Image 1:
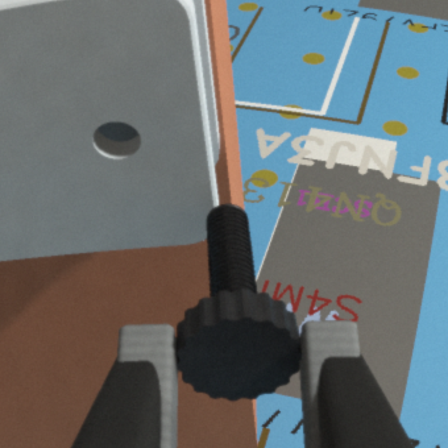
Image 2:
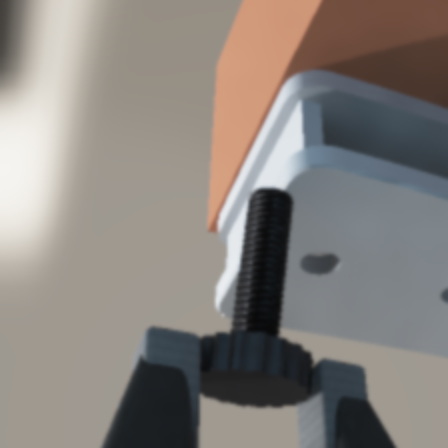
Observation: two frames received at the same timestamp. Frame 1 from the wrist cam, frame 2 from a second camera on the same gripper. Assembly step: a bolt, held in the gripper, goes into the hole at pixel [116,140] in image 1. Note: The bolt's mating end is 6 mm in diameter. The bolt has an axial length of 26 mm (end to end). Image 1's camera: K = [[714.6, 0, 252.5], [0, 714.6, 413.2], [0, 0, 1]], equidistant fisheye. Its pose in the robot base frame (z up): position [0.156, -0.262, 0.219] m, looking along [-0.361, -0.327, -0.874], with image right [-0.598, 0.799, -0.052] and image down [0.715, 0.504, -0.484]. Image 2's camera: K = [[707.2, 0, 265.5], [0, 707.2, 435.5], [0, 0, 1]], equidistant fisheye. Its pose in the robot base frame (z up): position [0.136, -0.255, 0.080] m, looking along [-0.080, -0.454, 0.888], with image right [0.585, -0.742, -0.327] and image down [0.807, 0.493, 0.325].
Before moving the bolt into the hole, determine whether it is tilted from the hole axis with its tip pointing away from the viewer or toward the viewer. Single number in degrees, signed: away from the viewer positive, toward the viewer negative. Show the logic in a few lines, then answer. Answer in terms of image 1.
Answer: Tip at x=227, y=219
20 mm back along its center line: x=236, y=321
If it were straight, that would be at x=227, y=336
The difference has a component of 14.0 px toward the viewer
At about 4.92 px/mm, that's 14.0 / 4.92 = 2.8 mm
Its tail end leans asin(2.8 / 20) = 8° that way, so its tip points away from the viewer
=> +8

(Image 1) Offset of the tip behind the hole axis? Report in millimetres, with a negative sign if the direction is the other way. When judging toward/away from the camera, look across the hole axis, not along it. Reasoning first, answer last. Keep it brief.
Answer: Image 1: tip at x=227, y=219, hole at x=116, y=140
Image 2: tip at x=271, y=198, hole at x=320, y=263
Let g be the gap along the axis, d the offset away from image 1's camera, and s the offset to the right in image 1
s ≈ 15.4 mm
In image 1 it looks 8.4 mm out along the axis: 0.64 g + 0.76 d - 0.1 s = 8.4
In image 2 it looks -8.9 mm out along the axis: 0.83 g - 0.46 d - 0.32 s = -8.9
Solving: g = 1.7 mm, d = 11.7 mm
=> +11.7

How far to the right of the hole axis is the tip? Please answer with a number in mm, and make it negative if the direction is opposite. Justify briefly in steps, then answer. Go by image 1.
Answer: Tip at x=227, y=219, hole at x=116, y=140
Gap along the axis ≈ 1.7 mm
Pushed straight in, it lands at x=227, y=211
Its miss has a component of 115.5 px to the right
Scale that way ≈ 7.5 px/mm
Offset = 115.5 / 7.5 = 15.4 mm
=> +15.4

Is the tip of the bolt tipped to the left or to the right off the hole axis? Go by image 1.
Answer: left
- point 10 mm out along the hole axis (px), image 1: x=108, y=193
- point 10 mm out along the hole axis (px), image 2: x=322, y=320
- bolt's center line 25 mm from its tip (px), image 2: x=250, y=378
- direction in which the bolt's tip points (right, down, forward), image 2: [0.10, -0.97, 0.24]
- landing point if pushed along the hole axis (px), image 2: x=271, y=188

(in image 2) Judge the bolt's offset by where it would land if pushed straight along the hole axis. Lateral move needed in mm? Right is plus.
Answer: 6.6 mm

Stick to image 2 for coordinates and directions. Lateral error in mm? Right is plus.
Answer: -6.6 mm
